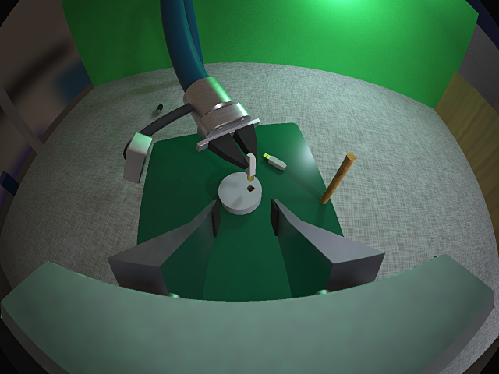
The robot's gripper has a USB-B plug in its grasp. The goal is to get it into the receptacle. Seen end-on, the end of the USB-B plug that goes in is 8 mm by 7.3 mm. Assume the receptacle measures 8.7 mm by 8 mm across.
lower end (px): (250, 179)
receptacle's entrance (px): (250, 188)
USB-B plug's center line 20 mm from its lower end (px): (250, 169)
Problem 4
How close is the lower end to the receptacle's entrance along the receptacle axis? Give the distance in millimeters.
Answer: Unclear at this size: roughly 5 to 33 mm. A closer look would help.
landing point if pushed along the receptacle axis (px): (250, 185)
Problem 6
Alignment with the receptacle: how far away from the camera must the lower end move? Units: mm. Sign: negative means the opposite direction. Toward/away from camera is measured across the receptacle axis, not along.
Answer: -4
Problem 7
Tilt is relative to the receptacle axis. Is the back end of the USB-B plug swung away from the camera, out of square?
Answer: Yes
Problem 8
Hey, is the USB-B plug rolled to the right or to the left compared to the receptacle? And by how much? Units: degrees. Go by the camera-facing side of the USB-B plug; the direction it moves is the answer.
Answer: Unclear from this view: probably between 18° left and 32° right. I'd look again from closer, or from another side.
